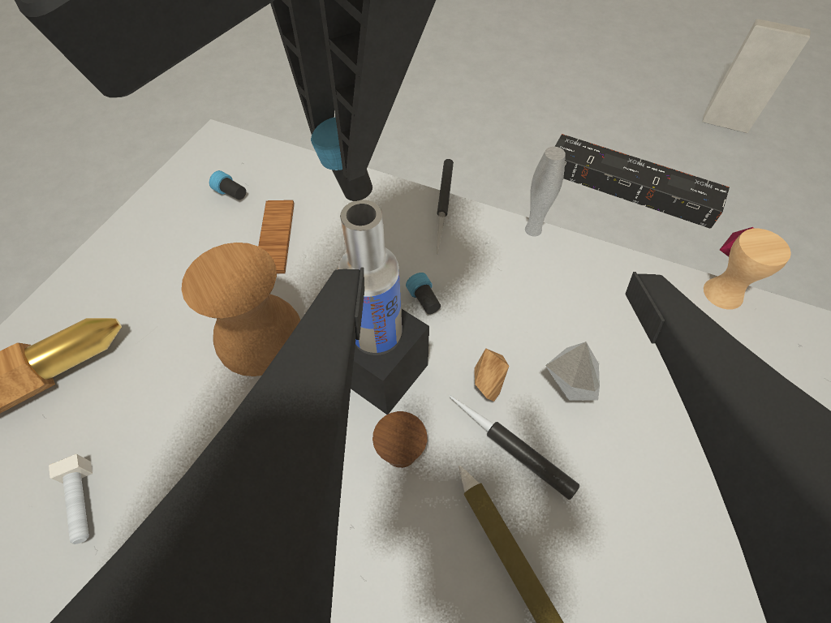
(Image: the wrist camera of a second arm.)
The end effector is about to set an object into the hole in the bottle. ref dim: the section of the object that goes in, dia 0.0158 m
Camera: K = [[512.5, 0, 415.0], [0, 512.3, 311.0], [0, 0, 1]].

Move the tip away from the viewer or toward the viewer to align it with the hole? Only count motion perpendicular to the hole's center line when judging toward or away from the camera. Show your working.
Tip at [358, 190], hole at [361, 214]
Gap along the axis ≈ 22.8 mm
Pushed straight in, it lands at [362, 221]
Its miss has a component of 7.0 px toward the viewer
Scale that way ≈ 1.37 px/mm
Offset = 7.0 / 1.37 = 5.1 mm
Answer: away
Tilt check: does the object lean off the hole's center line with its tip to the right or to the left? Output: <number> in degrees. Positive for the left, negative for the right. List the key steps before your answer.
Tip at [358, 190]
30 mm back along its center line: [338, 142]
If it were straight, that would be at [351, 141]
The difference has a component of 13.8 px to the left
At about 2.23 px/mm, that's 13.8 / 2.23 = 6.2 mm
Its rear end leans asin(6.2 / 30) = 12° that way, so its tip points to the right
Answer: -12
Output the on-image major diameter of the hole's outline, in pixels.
30
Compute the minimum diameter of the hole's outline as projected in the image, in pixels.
22
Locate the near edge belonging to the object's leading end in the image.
[359, 200]
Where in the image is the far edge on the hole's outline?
[359, 203]
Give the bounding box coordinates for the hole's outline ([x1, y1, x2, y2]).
[346, 203, 376, 225]
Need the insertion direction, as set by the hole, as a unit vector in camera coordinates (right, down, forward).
[0.00, 0.54, 0.84]
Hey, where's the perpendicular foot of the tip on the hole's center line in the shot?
[357, 183]
